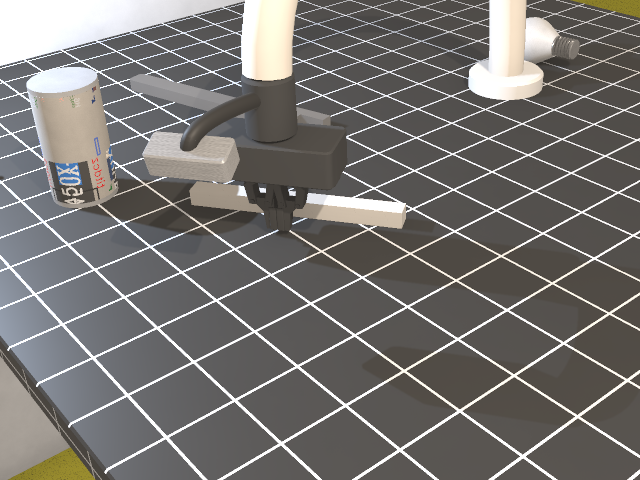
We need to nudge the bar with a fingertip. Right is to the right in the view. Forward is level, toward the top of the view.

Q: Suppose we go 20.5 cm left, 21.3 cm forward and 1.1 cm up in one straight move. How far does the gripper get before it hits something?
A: About 4.9 cm
